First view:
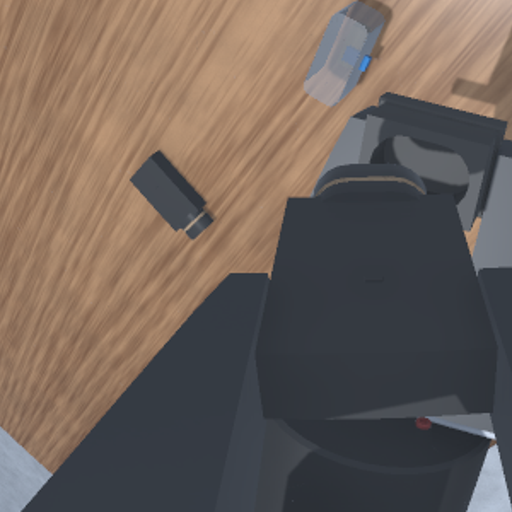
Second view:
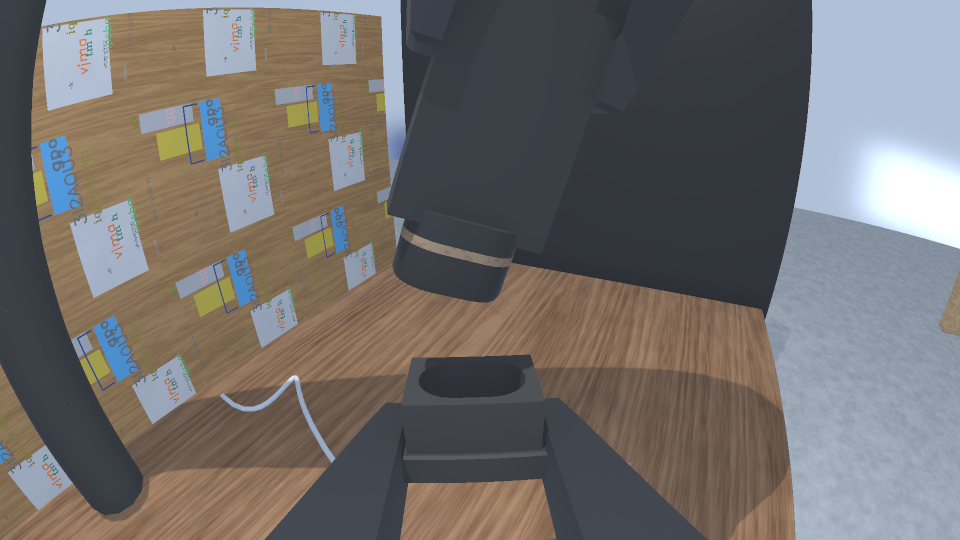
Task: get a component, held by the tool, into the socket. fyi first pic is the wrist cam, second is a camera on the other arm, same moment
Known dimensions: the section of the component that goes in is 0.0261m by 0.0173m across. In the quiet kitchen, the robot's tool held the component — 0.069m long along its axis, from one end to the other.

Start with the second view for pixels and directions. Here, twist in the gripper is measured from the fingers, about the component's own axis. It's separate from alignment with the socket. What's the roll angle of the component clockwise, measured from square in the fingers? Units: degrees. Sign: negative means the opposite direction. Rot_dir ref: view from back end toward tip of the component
0
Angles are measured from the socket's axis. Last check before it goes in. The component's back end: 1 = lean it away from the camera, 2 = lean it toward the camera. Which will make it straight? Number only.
1
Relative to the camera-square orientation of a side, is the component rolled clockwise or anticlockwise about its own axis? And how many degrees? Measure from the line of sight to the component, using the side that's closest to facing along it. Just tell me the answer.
anticlockwise, 14°
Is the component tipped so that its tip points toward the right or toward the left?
Its tip points toward the left.
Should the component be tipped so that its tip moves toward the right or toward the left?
Its tip should move toward the right.
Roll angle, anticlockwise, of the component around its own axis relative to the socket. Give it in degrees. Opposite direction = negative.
11
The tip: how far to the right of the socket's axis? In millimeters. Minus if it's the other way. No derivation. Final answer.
-6
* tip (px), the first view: (370, 196)
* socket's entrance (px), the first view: (418, 173)
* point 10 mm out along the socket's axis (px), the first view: (409, 185)
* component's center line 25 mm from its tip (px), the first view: (371, 248)
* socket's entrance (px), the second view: (472, 378)
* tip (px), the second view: (445, 282)
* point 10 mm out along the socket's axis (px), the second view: (471, 342)
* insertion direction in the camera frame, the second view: [0.01, 0.96, 0.27]
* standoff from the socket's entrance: 25 mm
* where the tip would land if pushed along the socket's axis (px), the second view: (449, 377)
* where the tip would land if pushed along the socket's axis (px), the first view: (398, 166)
